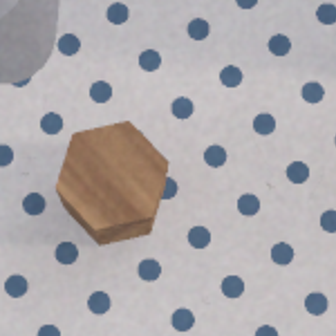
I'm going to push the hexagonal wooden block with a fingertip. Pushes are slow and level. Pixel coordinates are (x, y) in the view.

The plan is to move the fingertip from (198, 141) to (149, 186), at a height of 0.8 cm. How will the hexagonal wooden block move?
It slides, and turns clockwise by about 25° (seen from above).
